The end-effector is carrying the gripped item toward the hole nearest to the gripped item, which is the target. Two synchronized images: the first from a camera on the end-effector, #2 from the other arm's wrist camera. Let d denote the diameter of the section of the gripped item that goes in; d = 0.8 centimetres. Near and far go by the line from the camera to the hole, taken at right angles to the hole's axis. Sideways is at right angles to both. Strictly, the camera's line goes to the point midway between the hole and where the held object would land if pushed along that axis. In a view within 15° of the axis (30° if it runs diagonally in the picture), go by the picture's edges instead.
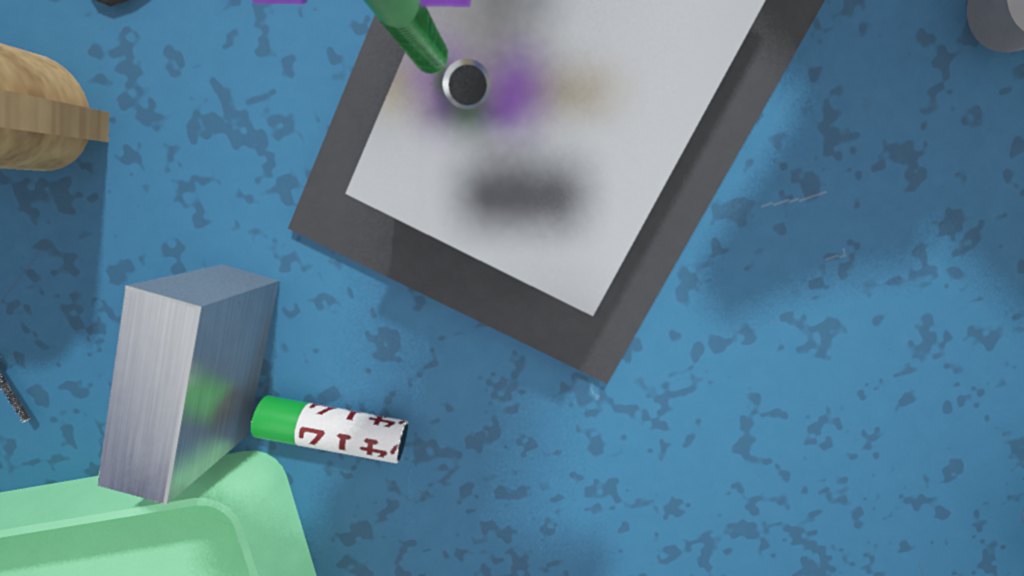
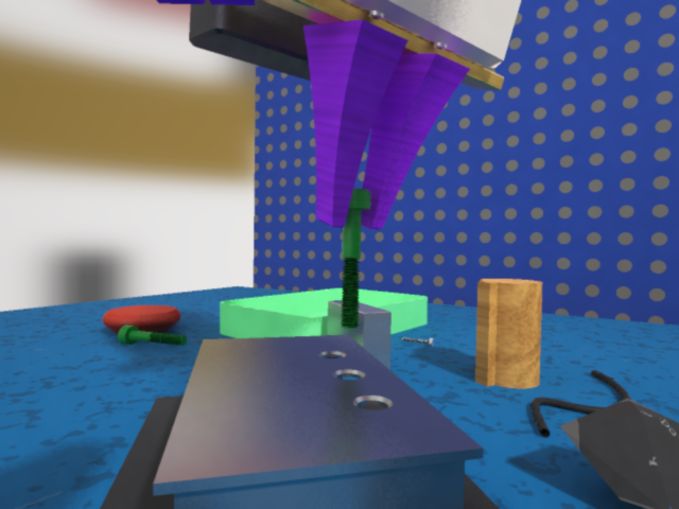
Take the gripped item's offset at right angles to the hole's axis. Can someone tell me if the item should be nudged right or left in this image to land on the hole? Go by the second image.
It should be nudged left.
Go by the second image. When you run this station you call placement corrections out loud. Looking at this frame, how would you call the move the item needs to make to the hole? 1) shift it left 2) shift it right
1
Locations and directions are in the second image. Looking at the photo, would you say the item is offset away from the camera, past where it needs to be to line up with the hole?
Yes
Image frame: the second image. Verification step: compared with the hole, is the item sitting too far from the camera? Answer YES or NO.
YES
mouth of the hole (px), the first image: [466, 84]
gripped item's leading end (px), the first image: [430, 55]
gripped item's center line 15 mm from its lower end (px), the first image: [415, 32]
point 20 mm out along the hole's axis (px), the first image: [455, 60]
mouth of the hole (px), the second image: [332, 354]
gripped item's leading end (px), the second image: [349, 326]
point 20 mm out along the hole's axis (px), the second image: [333, 307]
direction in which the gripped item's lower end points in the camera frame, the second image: [-0.02, 1.00, 0.02]
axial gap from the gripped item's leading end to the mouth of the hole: 11.6 mm
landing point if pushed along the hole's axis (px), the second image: [349, 354]
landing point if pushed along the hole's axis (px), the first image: [439, 69]
